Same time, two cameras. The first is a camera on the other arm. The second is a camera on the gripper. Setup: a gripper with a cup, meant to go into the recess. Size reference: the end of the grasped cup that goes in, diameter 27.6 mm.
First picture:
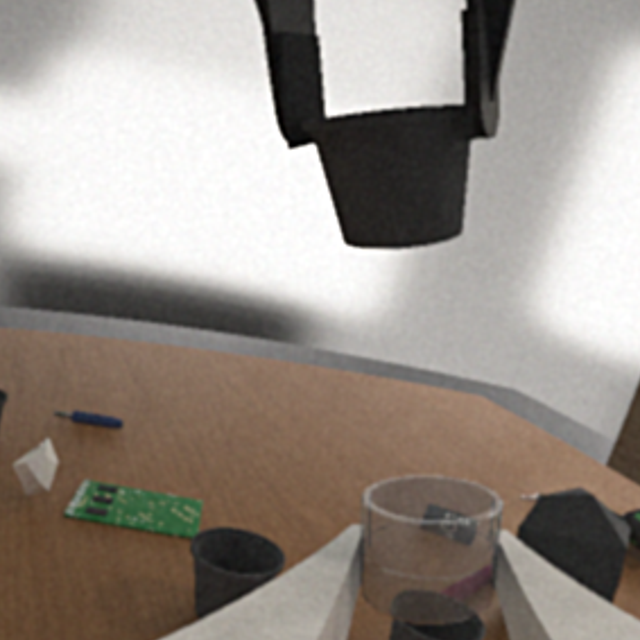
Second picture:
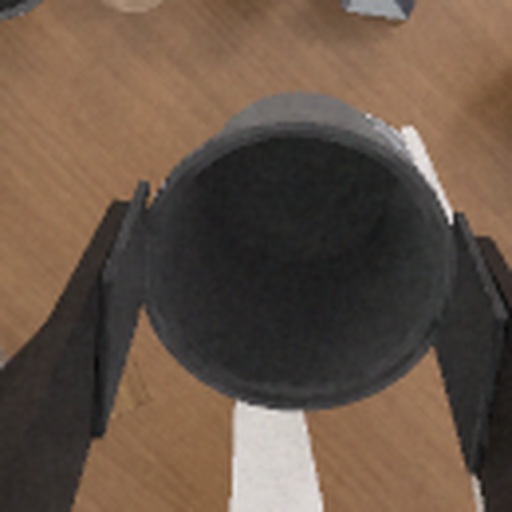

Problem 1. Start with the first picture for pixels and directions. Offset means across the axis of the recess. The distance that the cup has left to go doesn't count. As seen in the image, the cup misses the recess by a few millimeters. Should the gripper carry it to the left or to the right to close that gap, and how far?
To the right, 9 mm
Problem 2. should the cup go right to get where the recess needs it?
yes
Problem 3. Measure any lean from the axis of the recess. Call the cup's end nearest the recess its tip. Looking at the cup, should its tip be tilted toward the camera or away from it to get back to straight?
toward
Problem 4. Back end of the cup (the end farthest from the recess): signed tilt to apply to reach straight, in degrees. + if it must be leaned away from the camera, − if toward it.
18°
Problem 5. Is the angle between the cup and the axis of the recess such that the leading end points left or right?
right
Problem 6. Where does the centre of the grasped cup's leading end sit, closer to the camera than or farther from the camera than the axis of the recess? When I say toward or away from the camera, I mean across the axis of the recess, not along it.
farther
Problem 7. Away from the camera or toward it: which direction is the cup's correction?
Toward the camera.
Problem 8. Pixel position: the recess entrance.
(432,496)
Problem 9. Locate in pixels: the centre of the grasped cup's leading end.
(402,234)
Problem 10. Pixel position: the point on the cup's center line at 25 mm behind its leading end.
(392,129)
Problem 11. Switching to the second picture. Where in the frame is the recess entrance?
(339,189)
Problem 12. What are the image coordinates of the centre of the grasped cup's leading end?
(299,181)
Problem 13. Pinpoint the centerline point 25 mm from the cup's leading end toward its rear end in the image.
(296,257)
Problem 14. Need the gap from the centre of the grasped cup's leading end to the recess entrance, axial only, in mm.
61 mm
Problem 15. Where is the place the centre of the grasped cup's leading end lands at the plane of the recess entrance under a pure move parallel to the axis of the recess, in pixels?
(288,164)
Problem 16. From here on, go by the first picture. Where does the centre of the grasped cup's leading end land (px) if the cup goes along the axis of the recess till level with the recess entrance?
(394,485)
